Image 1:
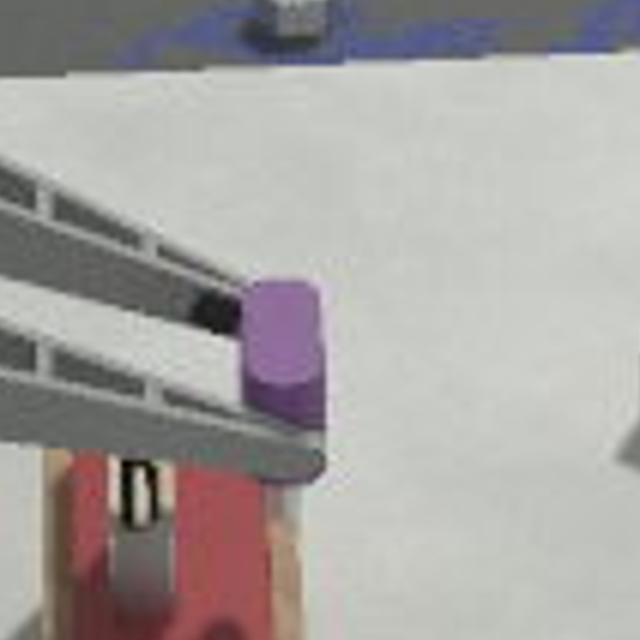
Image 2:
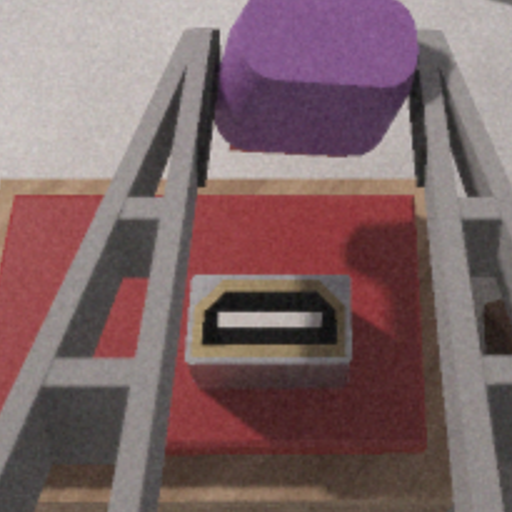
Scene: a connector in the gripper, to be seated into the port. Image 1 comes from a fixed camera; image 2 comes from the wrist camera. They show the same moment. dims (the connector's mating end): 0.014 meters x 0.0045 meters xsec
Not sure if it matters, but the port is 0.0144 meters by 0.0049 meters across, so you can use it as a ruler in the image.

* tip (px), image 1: (282, 479)
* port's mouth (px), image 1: (141, 492)
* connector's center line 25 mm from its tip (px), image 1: (283, 346)
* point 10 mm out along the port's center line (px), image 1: (138, 431)
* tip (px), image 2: (288, 134)
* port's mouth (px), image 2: (270, 317)
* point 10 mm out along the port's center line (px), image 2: (267, 295)
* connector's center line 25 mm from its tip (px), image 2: (325, 46)
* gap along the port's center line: 2.5 mm
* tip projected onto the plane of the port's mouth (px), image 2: (288, 142)
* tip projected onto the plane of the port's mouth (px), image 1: (282, 494)
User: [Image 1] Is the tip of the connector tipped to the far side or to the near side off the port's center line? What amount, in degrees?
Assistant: far side, 9 degrees
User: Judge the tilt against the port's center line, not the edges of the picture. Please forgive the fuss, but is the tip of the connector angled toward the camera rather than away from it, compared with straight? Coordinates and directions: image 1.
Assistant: No
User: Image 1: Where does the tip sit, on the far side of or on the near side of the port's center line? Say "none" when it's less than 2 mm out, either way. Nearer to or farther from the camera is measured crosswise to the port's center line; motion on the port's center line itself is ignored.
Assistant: none
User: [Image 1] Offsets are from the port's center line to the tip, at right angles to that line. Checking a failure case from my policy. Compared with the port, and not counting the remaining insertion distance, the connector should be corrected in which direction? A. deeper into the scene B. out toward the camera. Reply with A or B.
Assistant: A
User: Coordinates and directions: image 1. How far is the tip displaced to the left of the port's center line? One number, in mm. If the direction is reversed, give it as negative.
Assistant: -17.9
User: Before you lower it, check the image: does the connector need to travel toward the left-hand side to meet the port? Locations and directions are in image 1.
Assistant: Yes
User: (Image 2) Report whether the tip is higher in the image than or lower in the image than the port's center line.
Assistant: higher
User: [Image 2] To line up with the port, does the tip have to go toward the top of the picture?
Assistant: no
